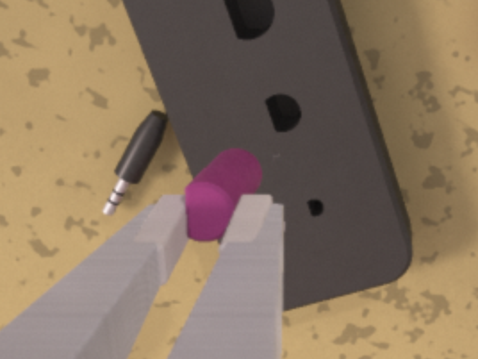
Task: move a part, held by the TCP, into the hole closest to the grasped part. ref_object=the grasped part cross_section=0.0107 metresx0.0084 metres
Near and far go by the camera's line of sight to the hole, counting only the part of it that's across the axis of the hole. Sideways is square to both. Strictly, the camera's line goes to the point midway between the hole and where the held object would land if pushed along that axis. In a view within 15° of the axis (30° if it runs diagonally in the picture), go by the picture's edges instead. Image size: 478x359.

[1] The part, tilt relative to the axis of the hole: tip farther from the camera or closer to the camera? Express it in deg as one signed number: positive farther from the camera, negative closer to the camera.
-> 7

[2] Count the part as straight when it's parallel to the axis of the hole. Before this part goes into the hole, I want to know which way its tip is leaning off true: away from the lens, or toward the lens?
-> Away from the lens

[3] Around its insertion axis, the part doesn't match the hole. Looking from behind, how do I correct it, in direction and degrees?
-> Counter-clockwise by 17°

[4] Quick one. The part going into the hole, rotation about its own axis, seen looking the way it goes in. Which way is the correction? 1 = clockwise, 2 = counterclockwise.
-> 2

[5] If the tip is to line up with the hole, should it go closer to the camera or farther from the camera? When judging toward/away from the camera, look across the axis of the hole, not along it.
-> farther

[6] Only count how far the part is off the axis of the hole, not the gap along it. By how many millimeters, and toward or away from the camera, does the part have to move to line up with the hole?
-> 2.5 mm away from the camera.
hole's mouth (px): (281, 113)
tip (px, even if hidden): (236, 172)
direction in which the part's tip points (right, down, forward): [0.01, -0.17, 0.98]
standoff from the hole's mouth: 54.0 mm
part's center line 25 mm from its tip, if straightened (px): (212, 224)
